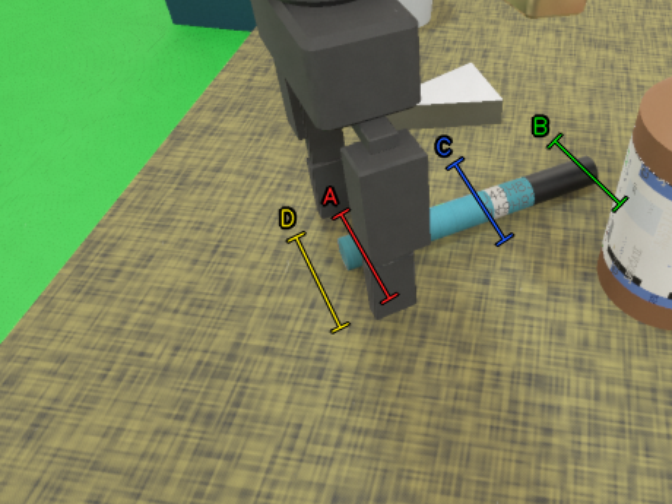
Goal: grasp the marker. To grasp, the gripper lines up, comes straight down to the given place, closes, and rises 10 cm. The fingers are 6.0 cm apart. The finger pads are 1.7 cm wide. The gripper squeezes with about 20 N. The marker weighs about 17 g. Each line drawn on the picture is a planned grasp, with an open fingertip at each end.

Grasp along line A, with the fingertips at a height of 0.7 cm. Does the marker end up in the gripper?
Yes.
